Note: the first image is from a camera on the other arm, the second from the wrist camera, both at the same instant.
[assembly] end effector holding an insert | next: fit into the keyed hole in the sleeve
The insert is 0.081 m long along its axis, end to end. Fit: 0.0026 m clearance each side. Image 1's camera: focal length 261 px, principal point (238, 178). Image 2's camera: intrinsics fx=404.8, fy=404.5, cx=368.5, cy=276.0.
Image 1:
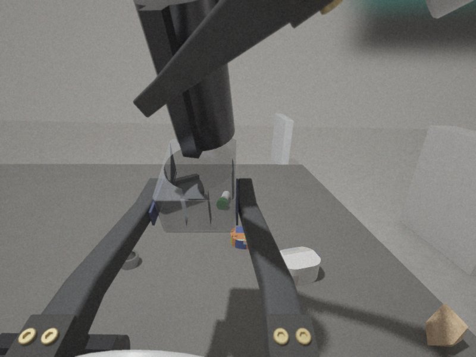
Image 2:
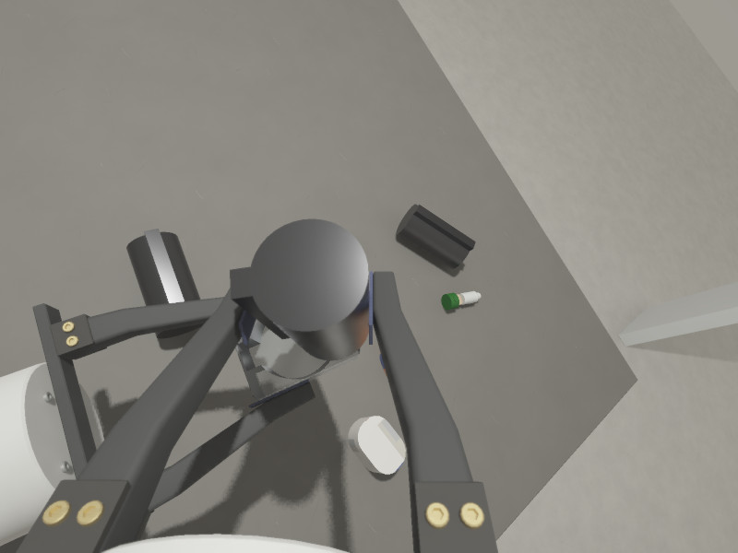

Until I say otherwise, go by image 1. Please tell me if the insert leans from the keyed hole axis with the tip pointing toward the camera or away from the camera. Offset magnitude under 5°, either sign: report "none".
none

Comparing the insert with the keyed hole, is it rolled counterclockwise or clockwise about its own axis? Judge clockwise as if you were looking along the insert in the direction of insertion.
clockwise

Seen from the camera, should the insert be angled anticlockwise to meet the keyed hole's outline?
Yes

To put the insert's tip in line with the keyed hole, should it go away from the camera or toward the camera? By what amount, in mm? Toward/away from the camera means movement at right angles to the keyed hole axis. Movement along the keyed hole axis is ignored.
21.5 mm toward

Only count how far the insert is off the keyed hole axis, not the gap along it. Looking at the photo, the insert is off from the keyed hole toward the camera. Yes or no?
No

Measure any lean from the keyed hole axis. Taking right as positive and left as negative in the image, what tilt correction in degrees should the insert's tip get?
-5°
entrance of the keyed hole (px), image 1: (199, 165)
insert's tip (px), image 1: (205, 132)
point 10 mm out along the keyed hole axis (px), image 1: (197, 153)
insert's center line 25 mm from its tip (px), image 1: (198, 99)
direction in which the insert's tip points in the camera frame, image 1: [0.08, 0.69, 0.72]
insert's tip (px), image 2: (331, 321)
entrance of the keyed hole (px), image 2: (293, 335)
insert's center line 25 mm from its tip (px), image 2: (326, 310)
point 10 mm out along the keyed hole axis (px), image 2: (290, 333)
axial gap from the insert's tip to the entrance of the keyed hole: 11.4 mm
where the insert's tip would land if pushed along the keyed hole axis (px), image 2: (332, 324)
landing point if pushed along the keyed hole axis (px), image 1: (206, 145)

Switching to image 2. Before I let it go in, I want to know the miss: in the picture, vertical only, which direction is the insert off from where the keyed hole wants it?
Up

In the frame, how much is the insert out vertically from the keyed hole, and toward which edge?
6.1 mm, toward the top edge
